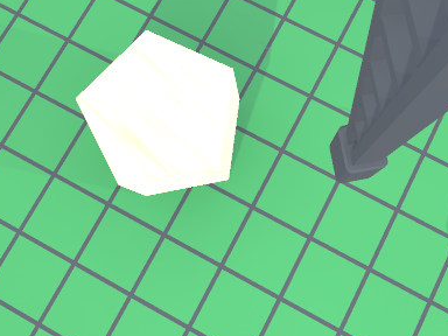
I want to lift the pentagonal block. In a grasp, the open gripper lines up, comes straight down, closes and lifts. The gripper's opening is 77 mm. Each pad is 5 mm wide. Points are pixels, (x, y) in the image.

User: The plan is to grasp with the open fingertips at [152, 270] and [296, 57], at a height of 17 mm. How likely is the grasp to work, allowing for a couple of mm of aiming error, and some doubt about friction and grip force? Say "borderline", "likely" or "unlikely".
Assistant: unlikely
